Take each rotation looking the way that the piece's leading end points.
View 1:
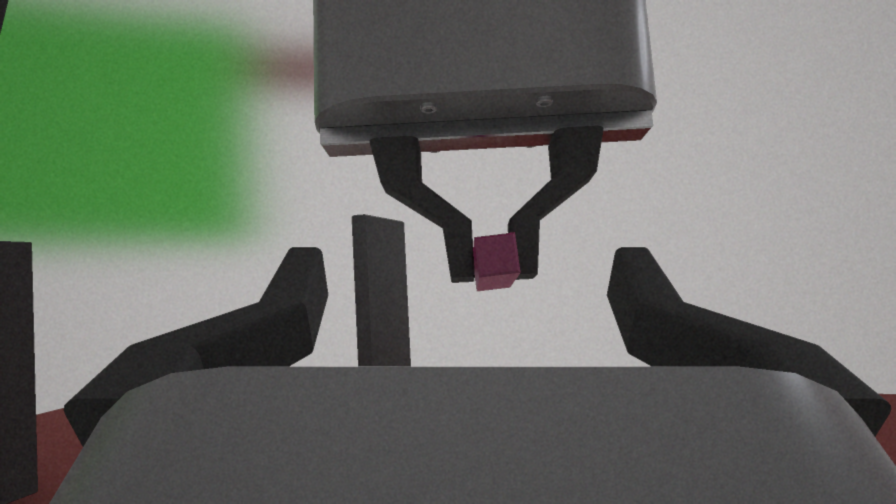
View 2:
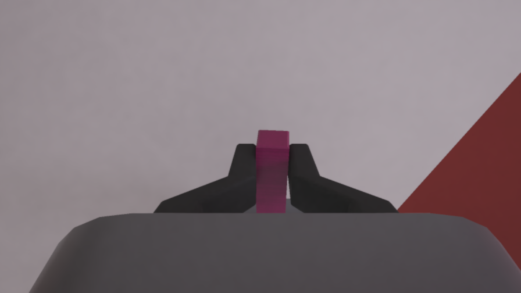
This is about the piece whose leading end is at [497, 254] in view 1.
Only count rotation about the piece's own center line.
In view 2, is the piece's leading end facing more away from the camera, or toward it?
away

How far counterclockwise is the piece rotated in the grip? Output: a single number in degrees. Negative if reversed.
-4
